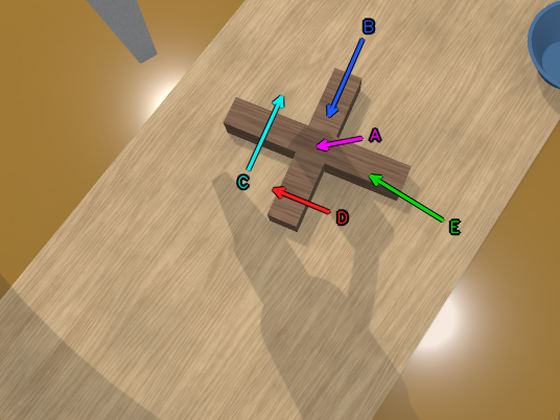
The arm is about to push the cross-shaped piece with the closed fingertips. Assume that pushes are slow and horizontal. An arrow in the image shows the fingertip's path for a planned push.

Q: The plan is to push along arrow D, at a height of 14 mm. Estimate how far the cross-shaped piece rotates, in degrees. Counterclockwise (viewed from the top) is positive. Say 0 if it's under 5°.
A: -23
